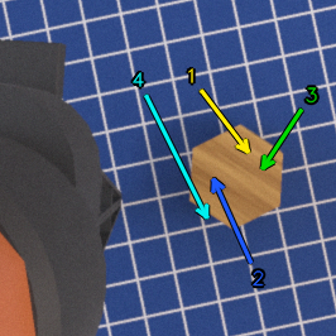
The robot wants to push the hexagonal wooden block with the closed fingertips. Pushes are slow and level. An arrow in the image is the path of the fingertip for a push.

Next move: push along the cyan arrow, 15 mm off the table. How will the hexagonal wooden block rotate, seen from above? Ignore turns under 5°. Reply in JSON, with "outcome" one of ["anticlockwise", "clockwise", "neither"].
{"outcome": "anticlockwise"}
